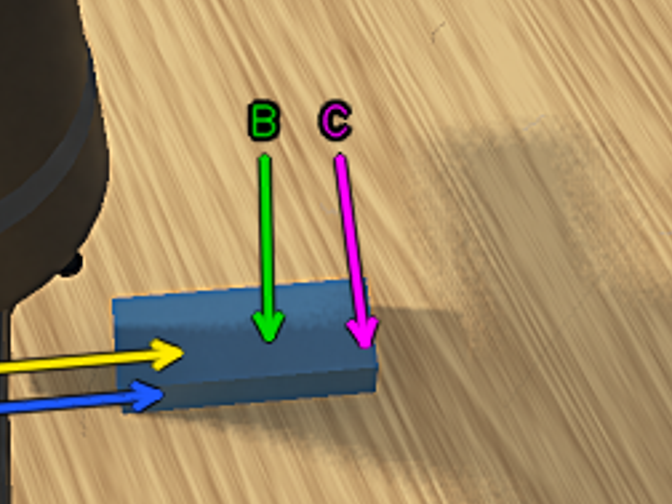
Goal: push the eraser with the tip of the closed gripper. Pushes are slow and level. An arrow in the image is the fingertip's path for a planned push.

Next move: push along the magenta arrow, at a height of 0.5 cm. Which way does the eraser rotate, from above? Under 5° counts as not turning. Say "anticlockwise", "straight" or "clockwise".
clockwise
